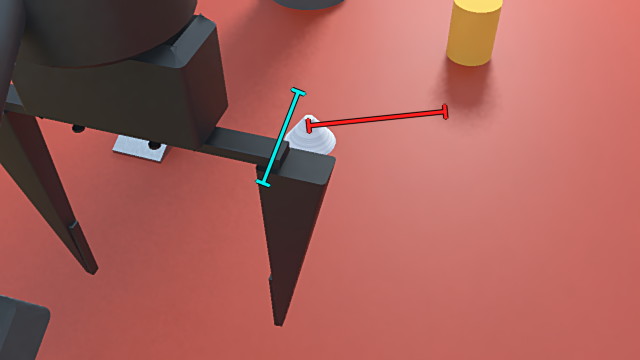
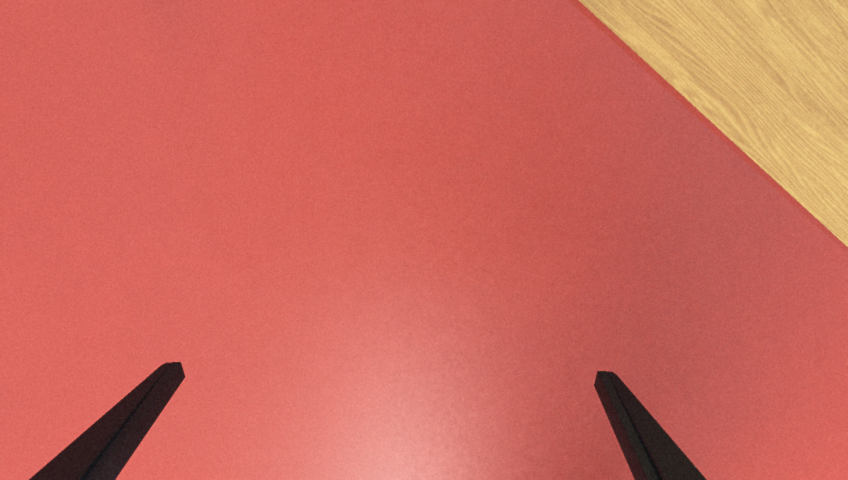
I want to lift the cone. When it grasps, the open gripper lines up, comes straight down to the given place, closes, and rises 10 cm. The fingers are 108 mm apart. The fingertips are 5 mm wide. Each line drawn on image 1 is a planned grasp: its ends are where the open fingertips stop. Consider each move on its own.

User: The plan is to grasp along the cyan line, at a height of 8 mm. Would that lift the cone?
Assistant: No

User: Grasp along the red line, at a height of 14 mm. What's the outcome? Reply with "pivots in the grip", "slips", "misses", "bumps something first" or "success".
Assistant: bumps something first
